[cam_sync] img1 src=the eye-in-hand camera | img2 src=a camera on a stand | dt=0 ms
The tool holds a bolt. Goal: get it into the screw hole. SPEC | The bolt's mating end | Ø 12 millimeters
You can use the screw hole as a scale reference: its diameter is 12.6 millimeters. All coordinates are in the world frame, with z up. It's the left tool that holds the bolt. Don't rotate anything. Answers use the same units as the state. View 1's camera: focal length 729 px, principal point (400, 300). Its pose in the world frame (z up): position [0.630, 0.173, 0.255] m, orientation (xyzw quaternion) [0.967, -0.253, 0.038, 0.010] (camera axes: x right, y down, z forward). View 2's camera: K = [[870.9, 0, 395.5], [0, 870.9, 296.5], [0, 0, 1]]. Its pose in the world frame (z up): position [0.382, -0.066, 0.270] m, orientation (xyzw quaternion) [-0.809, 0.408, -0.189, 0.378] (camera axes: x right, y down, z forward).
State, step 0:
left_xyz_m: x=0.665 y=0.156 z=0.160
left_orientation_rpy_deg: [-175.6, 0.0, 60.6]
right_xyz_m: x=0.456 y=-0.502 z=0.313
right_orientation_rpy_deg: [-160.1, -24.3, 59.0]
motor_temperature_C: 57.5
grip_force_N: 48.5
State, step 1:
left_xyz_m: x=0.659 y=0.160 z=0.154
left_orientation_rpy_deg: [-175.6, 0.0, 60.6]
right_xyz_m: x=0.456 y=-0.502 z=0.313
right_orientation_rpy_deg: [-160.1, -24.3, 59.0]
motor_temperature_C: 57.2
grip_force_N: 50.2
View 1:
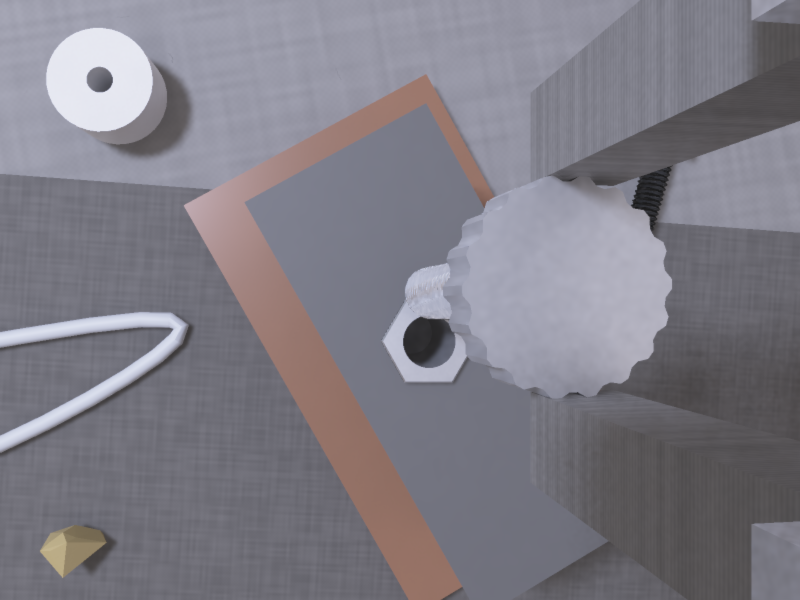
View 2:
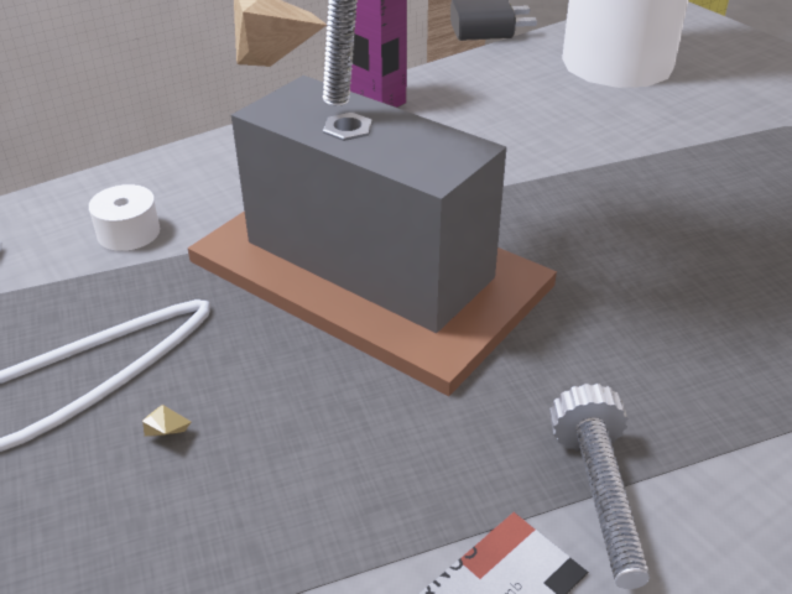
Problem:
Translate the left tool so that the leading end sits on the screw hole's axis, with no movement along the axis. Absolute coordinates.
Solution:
x=0.654 y=0.150 z=0.154

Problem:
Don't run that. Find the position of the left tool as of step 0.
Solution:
x=0.665 y=0.156 z=0.160

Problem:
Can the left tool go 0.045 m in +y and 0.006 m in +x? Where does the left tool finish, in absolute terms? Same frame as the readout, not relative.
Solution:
x=0.665 y=0.205 z=0.154
